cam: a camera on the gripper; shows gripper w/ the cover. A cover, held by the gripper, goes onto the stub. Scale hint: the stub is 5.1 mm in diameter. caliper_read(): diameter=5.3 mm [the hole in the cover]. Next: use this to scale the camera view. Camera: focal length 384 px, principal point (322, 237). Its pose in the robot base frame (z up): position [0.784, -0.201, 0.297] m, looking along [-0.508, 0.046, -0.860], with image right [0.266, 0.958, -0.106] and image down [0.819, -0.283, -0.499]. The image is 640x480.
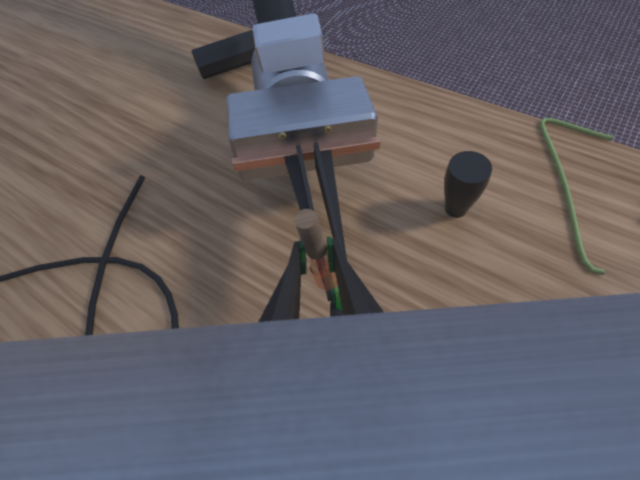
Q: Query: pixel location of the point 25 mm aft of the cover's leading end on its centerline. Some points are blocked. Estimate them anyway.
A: (319, 257)

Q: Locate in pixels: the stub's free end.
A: (340, 288)

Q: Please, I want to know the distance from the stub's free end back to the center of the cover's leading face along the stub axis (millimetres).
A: 13

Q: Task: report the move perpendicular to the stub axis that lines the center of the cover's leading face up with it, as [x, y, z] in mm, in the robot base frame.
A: [1.7, 7.3, -0.6]

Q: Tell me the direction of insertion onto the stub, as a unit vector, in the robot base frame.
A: [0.00, -0.09, -1.00]

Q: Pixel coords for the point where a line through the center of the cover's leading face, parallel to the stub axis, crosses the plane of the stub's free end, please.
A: (327, 289)

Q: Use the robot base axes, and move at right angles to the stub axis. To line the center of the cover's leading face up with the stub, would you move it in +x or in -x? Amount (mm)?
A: 2 mm +x

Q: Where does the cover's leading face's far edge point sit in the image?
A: (327, 268)

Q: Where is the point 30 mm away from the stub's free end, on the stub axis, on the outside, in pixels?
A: (342, 263)

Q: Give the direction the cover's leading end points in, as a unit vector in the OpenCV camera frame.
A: [0.16, 0.51, 0.84]

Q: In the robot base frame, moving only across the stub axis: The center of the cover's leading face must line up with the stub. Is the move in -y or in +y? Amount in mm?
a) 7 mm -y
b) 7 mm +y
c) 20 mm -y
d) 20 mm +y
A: b

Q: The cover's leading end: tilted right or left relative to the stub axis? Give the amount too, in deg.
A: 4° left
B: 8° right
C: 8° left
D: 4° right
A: B

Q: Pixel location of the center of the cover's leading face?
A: (327, 279)

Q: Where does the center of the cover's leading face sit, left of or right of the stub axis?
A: left

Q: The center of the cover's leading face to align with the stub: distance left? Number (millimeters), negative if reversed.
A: -7

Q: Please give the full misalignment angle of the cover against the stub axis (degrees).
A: 8
